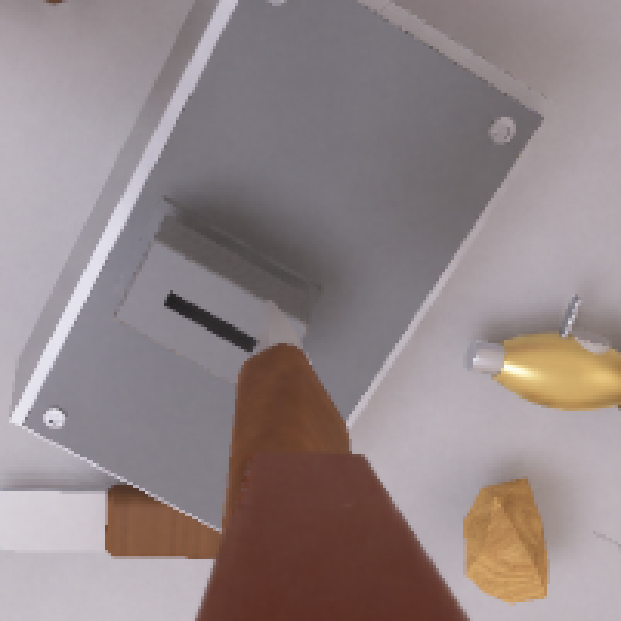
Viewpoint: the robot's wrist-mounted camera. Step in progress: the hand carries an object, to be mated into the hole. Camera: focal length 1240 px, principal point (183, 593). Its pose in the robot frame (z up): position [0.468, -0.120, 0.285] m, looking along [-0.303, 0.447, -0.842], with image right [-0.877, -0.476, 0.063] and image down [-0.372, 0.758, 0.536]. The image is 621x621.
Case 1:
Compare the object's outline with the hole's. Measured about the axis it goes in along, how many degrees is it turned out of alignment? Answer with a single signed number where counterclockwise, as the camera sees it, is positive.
-30 degrees

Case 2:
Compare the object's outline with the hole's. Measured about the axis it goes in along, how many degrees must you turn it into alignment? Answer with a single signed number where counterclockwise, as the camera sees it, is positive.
+30 degrees

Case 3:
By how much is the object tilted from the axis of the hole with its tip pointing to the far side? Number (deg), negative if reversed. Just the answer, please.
0

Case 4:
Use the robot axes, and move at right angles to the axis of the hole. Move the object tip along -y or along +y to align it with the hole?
+y

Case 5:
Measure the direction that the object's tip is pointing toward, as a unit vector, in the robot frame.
[-0.15, 0.00, -0.99]

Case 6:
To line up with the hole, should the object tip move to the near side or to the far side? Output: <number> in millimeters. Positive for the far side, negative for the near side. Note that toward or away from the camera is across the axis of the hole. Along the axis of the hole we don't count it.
5.5

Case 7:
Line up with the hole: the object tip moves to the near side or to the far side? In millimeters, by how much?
5.5 mm to the far side

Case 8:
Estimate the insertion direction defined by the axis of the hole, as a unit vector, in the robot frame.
[-0.16, 0.00, -0.99]

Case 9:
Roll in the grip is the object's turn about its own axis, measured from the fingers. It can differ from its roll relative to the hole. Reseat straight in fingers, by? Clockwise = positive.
+31°

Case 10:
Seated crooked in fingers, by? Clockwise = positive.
-31°

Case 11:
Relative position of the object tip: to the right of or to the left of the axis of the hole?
right

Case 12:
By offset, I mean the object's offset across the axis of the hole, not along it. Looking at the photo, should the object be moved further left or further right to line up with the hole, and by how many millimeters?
Further left, 14.1 mm

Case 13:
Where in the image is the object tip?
(292, 333)

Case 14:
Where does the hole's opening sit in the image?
(211, 322)

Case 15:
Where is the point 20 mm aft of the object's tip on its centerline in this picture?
(293, 372)

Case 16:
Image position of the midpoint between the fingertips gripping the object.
(304, 550)

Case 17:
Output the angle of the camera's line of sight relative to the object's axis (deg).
16

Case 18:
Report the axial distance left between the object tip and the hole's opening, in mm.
20.8

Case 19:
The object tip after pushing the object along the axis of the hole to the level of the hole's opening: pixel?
(292, 300)
